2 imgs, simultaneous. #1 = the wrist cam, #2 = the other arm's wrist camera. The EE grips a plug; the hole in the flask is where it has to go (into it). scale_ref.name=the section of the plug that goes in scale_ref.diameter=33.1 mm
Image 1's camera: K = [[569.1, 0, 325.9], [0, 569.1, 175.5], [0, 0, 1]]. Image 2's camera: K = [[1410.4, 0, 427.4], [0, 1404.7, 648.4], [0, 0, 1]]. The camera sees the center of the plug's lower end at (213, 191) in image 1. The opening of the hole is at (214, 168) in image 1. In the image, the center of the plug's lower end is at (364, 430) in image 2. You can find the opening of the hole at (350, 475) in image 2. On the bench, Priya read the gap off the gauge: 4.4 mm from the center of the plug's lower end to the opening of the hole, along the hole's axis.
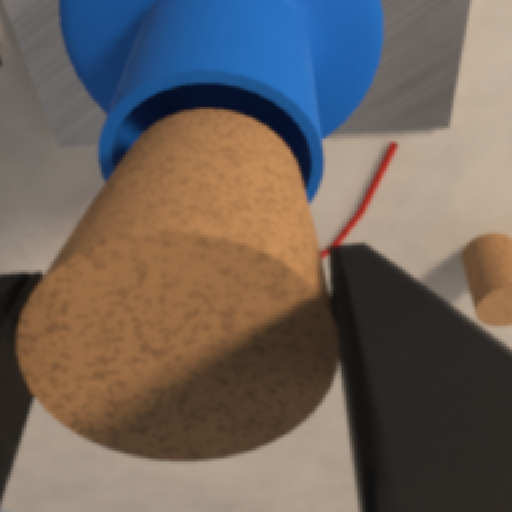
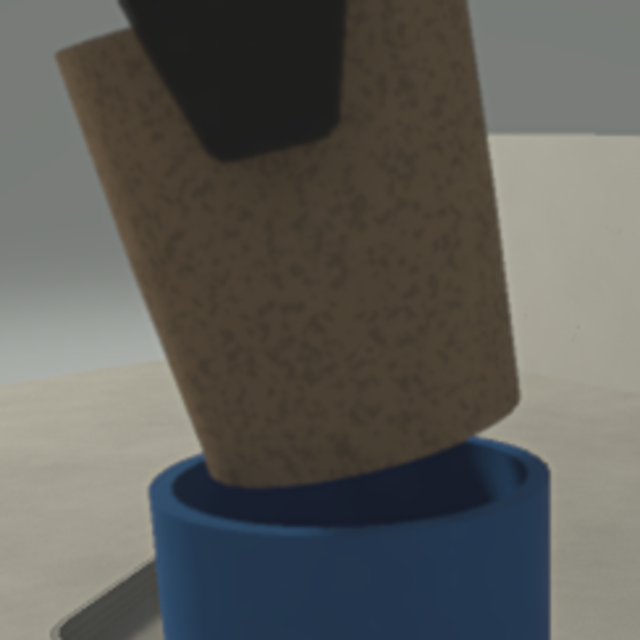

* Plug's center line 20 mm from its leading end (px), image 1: (200, 264)
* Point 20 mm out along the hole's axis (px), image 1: (205, 254)
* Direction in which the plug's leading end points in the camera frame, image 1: [-0.09, -0.48, 0.87]
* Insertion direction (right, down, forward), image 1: [-0.08, -0.64, 0.76]
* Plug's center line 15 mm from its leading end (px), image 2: (325, 272)
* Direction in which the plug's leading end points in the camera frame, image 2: [0.22, 0.90, 0.38]
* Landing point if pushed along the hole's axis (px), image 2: (366, 474)
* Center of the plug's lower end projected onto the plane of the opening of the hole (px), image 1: (215, 175)
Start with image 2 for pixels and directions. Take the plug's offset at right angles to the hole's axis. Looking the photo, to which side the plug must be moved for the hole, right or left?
Left
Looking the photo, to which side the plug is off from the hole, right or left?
Right
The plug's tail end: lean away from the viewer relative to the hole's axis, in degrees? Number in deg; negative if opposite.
0
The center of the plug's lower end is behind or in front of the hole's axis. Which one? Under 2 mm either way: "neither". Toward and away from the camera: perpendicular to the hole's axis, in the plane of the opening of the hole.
neither
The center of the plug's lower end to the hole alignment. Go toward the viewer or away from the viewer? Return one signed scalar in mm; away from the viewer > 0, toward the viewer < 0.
0.0
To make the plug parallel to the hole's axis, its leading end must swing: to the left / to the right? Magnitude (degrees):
11° left
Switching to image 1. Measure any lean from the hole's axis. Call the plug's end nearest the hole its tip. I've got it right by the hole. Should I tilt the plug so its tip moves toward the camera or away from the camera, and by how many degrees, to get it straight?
Tip toward the camera, 11°
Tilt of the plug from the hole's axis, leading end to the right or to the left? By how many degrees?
2° right
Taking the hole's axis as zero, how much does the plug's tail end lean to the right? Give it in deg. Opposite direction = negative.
-2
